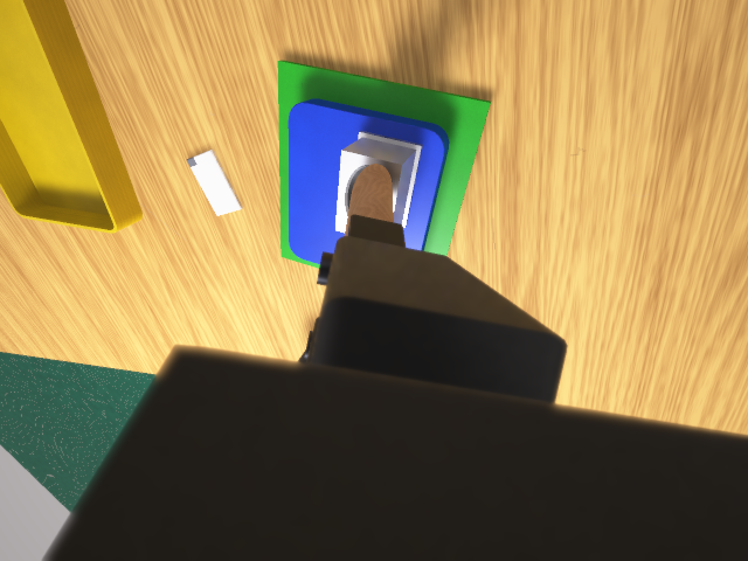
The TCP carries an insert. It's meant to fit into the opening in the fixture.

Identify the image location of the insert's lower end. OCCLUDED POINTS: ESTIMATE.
[371, 195]
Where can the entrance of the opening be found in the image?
[365, 200]
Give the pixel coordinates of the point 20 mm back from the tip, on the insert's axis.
[370, 216]
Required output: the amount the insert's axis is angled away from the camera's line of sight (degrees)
23 degrees
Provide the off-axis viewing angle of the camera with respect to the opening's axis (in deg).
29 degrees
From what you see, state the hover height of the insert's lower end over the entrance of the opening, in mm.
5 mm
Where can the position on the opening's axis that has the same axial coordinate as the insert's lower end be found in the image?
[362, 203]
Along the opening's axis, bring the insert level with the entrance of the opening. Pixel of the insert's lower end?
[374, 191]
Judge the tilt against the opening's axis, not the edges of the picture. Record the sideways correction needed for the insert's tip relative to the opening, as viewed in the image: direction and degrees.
Right, 17°
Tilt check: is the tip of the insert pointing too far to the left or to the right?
left
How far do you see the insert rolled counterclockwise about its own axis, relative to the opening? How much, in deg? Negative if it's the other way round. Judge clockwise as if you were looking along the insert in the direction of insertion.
-5
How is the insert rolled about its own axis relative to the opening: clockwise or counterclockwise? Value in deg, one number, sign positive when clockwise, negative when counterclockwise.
+5
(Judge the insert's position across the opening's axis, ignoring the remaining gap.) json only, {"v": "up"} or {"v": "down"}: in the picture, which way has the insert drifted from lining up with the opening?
{"v": "up"}
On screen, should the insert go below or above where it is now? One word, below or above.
below
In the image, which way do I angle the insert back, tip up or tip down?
Tip down
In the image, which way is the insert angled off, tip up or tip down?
Tip up
